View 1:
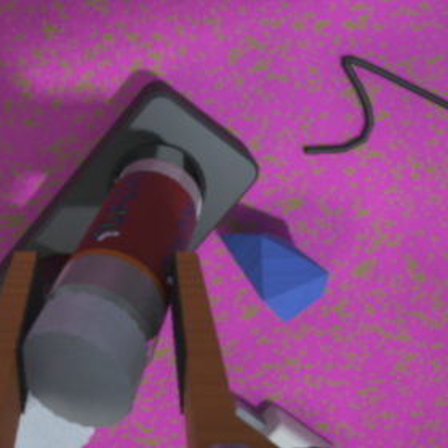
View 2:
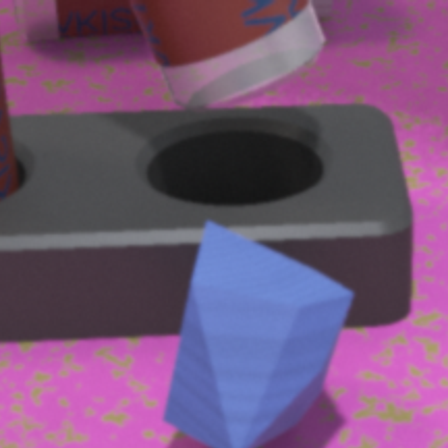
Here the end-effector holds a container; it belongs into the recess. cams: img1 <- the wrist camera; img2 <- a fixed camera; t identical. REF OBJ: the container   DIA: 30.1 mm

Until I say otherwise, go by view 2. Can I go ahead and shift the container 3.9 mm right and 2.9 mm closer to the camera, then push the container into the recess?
No. That move goes the wrong way. Swing the container's rear end 20° right and 8° closer to the camera, pivoting on its leading end. Shift the container 3.9 mm left and 2.9 mm closer to the camera. Then push it straight in.
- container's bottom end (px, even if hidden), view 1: (159, 193)
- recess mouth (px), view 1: (156, 189)
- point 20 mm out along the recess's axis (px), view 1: (160, 213)
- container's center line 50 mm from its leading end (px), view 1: (112, 297)
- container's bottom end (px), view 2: (252, 79)
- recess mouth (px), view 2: (234, 159)
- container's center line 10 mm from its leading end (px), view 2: (231, 28)
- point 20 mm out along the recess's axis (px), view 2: (230, 58)
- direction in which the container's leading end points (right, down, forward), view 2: [0.35, 0.80, 0.49]
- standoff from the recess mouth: 14.6 mm
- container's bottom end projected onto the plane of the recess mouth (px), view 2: (255, 152)
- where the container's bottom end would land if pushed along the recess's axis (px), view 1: (157, 177)
